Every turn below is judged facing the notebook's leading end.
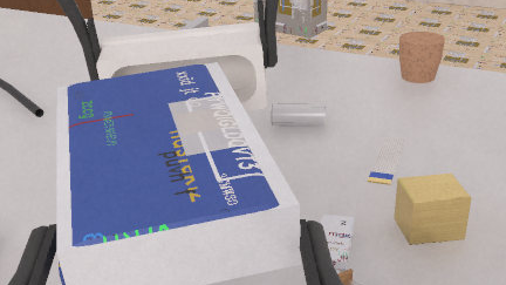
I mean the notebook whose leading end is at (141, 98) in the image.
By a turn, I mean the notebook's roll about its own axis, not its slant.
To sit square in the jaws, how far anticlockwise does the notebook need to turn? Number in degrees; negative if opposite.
5

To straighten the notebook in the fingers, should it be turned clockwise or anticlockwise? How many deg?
5° anticlockwise

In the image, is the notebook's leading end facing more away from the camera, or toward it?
away
